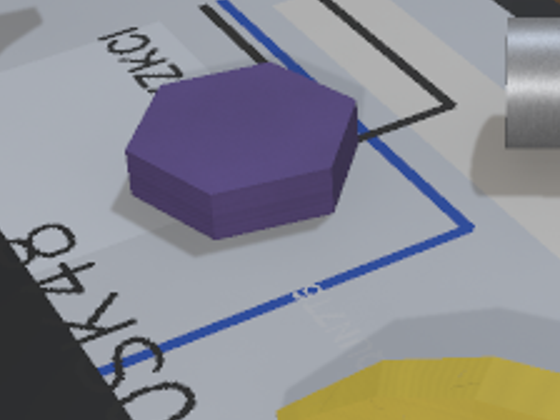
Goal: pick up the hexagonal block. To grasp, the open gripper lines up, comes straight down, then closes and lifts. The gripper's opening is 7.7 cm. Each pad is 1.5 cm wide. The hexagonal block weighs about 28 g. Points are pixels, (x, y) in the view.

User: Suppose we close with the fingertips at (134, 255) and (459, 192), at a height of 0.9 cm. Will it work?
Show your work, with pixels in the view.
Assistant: Way in: clear.
Between the pads: nothing. They close 0.4 cm to the side of it.
Answer: No
